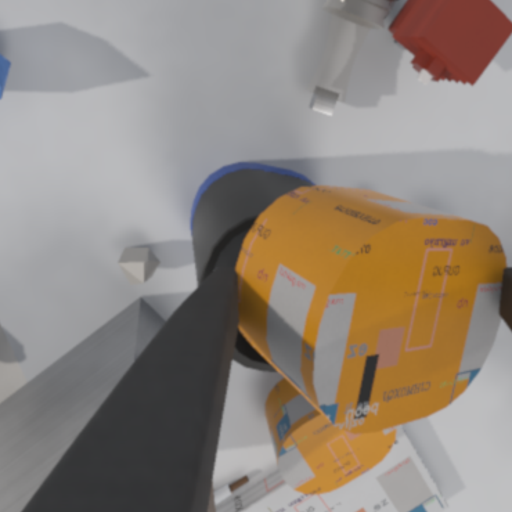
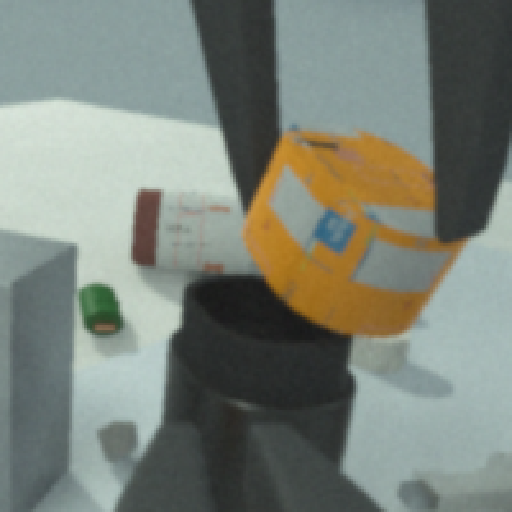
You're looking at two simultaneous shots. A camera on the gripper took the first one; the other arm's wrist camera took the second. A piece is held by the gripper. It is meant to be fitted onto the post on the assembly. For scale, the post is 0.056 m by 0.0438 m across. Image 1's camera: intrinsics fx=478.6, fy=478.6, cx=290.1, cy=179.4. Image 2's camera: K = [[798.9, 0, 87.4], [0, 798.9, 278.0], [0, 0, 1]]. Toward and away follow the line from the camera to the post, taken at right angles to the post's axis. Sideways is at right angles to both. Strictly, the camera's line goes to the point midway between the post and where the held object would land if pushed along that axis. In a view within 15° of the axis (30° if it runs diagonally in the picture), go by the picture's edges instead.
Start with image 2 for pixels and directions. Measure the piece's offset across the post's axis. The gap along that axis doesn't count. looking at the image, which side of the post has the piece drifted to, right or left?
right
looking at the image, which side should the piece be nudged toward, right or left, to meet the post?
left
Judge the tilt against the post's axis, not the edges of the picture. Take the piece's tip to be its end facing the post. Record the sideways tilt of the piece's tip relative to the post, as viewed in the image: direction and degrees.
Left, 16°
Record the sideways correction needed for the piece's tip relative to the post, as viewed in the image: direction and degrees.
Right, 16°
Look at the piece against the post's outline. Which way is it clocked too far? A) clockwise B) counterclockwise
B
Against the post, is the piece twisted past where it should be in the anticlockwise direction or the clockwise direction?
anticlockwise
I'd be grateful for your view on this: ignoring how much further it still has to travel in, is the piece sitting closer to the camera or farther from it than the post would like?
farther
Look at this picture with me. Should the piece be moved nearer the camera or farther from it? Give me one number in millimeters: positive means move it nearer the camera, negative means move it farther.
+11 mm
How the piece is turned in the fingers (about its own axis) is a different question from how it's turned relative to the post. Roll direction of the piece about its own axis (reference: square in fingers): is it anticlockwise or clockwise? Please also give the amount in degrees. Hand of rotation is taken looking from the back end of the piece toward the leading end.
12 deg clockwise
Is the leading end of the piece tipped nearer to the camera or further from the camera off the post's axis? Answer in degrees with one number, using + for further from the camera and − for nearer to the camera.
11
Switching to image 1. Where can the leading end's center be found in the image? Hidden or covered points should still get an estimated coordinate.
(329, 270)
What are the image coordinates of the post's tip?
(306, 312)
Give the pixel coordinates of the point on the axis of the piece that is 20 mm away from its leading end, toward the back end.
(379, 298)
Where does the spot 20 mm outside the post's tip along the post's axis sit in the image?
(326, 353)
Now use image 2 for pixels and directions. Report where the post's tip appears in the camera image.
(265, 307)
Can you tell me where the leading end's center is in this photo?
(325, 271)
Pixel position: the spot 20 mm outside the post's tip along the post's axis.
(273, 244)
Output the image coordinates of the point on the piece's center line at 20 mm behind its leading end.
(355, 217)
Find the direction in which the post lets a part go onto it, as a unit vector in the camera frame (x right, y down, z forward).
[-0.04, 0.93, 0.36]
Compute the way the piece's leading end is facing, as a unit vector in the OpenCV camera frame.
[-0.25, 0.78, 0.58]
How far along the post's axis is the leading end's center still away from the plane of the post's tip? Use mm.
10 mm
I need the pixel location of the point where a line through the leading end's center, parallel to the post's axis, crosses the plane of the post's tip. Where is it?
(320, 301)
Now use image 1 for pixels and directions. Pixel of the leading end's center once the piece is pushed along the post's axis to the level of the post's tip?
(319, 255)
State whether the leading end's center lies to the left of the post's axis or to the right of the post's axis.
right
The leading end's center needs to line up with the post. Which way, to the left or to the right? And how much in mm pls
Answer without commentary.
12 mm left
